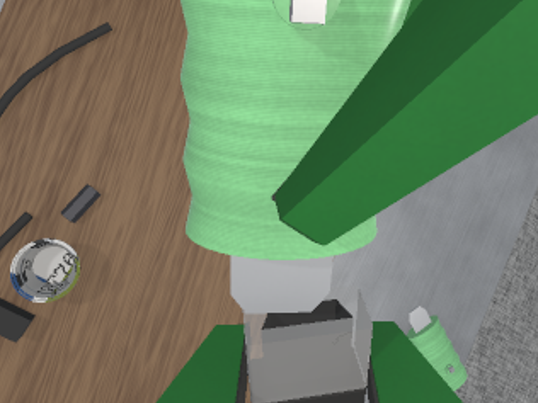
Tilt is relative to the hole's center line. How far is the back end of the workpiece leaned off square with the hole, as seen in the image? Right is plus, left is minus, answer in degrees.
4°
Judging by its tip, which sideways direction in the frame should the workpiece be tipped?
Right
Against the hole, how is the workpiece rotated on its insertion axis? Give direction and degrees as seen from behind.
Clockwise 3°
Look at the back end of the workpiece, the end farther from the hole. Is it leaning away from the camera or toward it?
Away
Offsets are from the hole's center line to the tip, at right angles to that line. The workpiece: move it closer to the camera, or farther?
Farther
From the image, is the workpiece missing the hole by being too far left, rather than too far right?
Yes
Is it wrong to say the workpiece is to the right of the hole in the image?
Yes
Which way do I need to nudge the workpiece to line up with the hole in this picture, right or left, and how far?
Right, 5.3 mm
